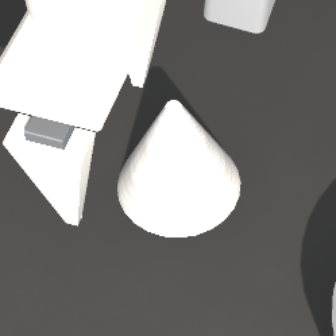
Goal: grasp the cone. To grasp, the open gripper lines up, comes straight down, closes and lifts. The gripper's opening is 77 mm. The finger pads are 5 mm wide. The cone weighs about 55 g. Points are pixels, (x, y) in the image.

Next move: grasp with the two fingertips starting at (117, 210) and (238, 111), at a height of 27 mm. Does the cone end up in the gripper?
Yes.
